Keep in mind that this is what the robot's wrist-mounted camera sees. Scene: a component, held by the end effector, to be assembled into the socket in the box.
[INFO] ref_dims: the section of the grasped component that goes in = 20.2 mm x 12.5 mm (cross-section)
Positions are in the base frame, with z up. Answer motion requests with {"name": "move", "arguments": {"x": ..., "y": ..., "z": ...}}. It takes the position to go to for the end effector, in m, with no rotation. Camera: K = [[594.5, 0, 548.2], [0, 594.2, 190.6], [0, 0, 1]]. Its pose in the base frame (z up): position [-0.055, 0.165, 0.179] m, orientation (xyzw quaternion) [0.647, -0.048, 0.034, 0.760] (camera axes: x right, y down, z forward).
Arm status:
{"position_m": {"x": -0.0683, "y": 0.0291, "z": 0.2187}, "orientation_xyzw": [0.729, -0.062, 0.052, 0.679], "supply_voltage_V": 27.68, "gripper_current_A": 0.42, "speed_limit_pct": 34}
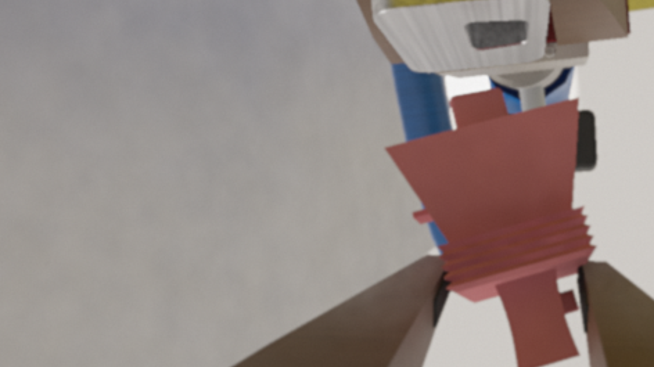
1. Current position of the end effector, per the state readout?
{"x": -0.0683, "y": 0.0291, "z": 0.2187}
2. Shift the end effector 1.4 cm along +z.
{"name": "move", "arguments": {"x": -0.0683, "y": 0.0291, "z": 0.2327}}
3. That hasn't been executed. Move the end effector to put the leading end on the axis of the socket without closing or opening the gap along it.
{"name": "move", "arguments": {"x": -0.0614, "y": 0.0298, "z": 0.2185}}
